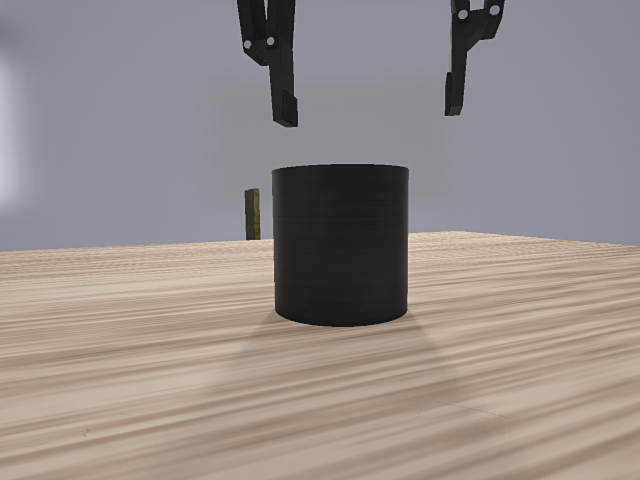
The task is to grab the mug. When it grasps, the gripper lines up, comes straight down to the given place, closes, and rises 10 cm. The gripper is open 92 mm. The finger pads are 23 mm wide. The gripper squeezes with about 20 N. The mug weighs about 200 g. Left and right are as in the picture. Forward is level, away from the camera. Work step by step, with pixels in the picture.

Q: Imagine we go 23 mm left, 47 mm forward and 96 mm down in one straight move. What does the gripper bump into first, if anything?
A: Path of the gripper's tip: (364, 117) to (327, 264)
Height above the table: 112 mm to 16 mm
Nothing is in the way.
Answer: Nothing
